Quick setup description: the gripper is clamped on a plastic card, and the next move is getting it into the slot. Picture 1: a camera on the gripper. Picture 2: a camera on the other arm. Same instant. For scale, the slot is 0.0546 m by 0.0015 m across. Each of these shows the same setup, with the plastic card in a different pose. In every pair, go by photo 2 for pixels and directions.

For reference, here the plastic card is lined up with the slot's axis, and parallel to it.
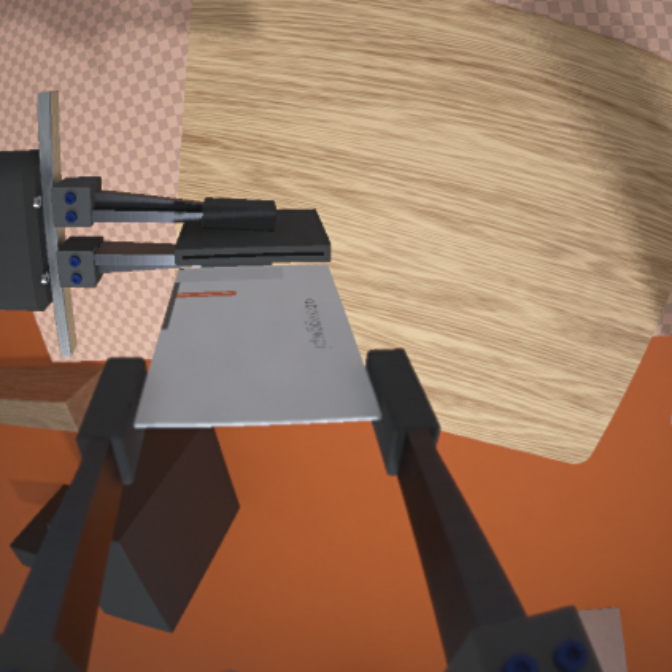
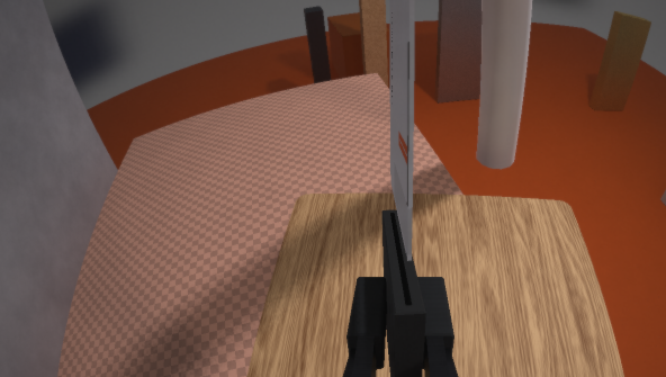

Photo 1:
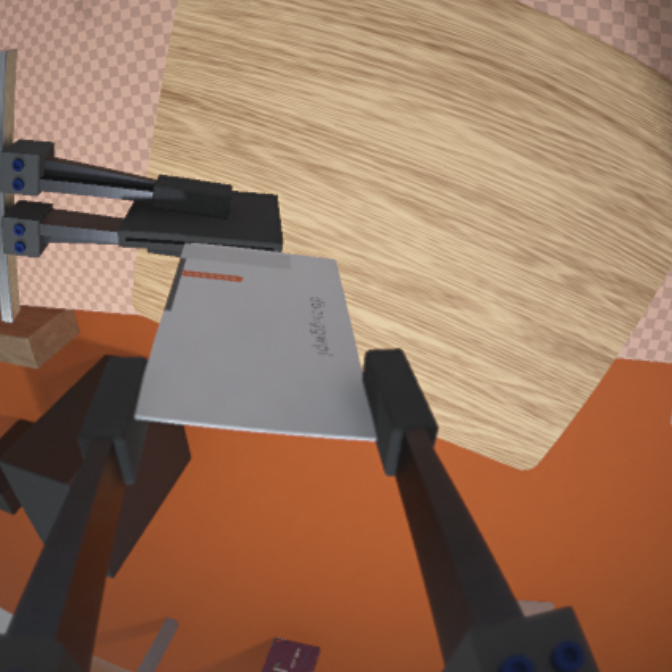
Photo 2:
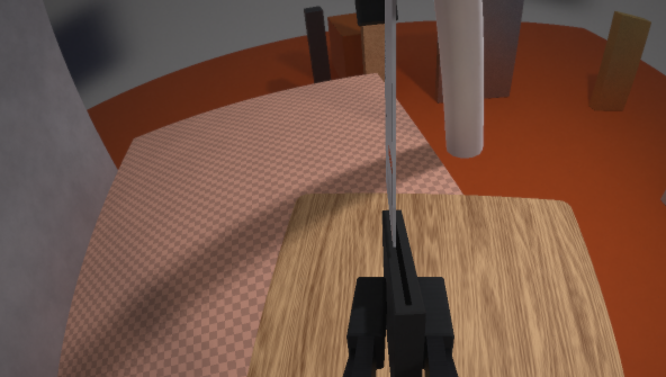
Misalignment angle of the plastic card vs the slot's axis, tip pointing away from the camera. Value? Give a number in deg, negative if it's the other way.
2
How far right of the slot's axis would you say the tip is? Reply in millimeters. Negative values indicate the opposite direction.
-3
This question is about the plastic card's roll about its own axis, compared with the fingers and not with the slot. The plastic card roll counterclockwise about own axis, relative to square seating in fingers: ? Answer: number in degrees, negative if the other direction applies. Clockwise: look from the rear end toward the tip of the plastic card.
-8
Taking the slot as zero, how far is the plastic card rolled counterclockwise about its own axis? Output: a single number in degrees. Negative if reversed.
-1
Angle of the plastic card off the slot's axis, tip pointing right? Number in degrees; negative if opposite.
0
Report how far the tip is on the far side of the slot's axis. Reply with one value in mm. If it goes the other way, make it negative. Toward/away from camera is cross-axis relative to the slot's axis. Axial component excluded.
22
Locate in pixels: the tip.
(390, 208)

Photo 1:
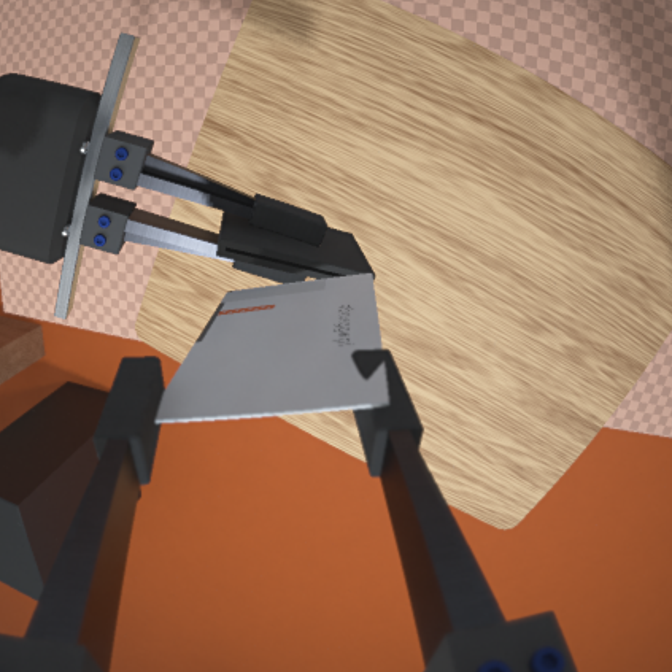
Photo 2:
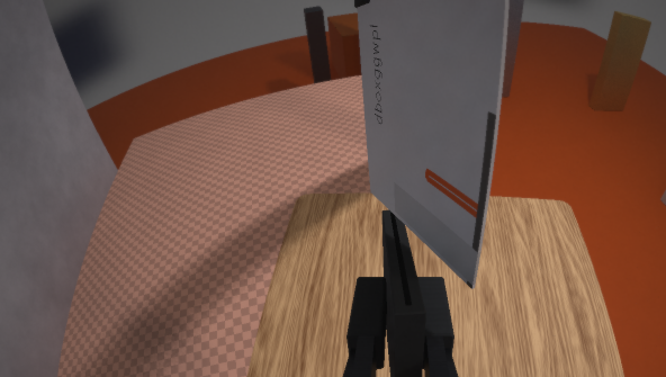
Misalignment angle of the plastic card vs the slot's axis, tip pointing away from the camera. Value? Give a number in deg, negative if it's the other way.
12
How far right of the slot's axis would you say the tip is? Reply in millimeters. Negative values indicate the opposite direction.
5
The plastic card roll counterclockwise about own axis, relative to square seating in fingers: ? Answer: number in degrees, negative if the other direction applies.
10
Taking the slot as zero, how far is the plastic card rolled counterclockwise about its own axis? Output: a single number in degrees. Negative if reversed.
26
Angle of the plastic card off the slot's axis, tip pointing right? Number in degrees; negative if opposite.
1
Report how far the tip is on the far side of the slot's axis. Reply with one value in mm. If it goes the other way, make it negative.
2
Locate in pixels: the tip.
(414, 232)

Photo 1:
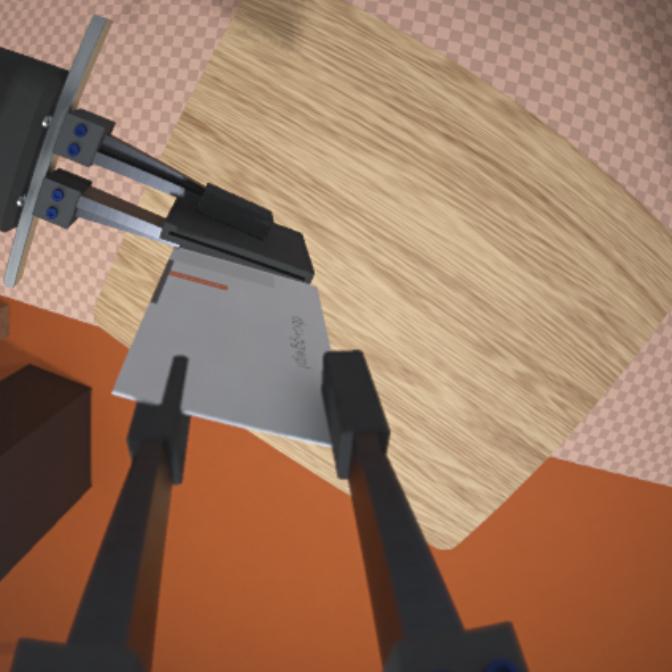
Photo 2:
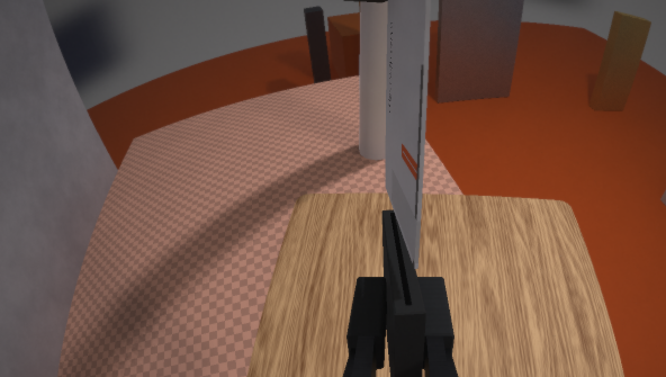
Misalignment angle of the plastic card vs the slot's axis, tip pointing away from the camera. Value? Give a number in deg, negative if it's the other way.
1
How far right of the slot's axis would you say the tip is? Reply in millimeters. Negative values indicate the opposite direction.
0
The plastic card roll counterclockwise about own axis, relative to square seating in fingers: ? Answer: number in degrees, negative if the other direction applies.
-18
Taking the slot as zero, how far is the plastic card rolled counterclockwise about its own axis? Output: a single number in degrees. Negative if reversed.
4
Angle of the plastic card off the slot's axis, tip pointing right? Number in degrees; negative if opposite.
-1
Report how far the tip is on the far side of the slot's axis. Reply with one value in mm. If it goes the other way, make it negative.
3
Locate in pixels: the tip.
(398, 218)
